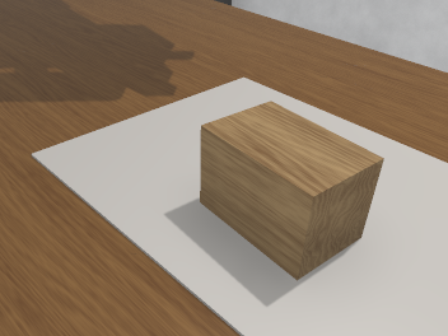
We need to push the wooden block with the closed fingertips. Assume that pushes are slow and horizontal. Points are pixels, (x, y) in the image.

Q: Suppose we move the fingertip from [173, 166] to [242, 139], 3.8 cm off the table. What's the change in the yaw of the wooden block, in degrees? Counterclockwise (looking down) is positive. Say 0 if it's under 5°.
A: -35
